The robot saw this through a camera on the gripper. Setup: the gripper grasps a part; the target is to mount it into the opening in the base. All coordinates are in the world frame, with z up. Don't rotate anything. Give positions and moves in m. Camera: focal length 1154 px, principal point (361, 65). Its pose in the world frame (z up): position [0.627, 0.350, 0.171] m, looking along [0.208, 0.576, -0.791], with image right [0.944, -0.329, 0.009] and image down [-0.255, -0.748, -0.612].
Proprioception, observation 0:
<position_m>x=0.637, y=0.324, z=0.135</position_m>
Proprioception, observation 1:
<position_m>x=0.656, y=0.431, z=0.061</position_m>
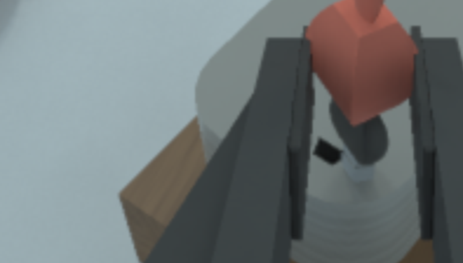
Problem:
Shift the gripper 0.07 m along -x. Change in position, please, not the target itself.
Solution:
x=-0.070, y=0.000, z=0.000

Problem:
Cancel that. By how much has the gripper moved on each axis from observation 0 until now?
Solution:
x=0.019, y=0.107, z=-0.074

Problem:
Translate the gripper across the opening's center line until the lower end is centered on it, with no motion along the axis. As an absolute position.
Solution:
x=0.653, y=0.435, z=0.061
